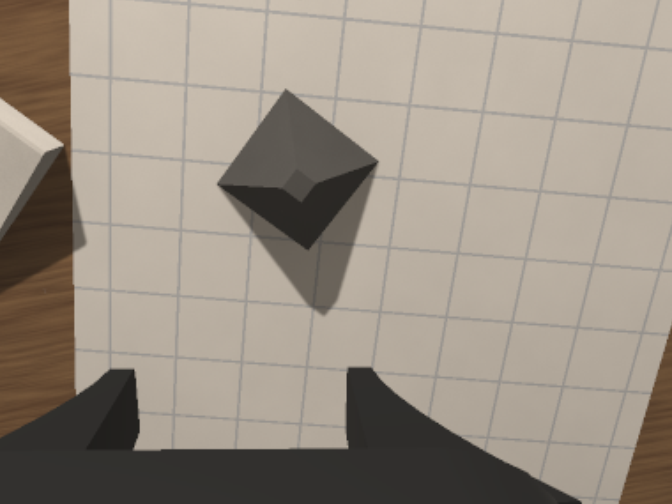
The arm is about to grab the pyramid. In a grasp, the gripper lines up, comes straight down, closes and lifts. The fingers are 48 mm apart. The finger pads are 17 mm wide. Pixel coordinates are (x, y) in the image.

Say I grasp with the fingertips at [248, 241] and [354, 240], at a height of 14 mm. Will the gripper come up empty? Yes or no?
Yes
